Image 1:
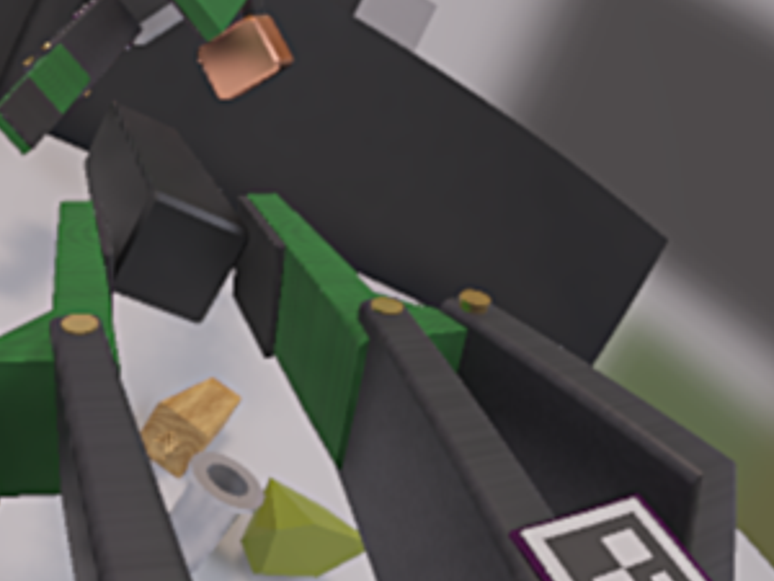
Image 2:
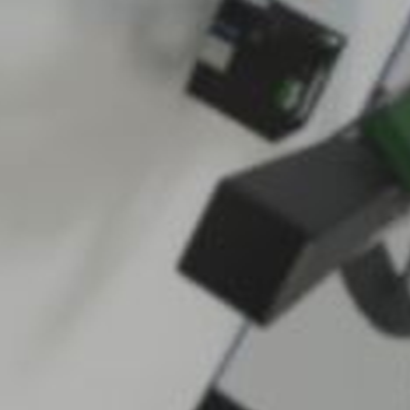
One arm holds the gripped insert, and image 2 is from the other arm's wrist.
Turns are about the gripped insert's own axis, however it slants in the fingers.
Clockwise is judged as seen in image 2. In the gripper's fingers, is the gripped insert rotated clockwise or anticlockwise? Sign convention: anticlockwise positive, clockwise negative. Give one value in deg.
25
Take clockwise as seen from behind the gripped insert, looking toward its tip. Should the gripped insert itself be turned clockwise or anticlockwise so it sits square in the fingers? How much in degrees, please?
25° anticlockwise
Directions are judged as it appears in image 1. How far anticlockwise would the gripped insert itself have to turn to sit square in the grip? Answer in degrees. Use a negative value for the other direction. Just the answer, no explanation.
25
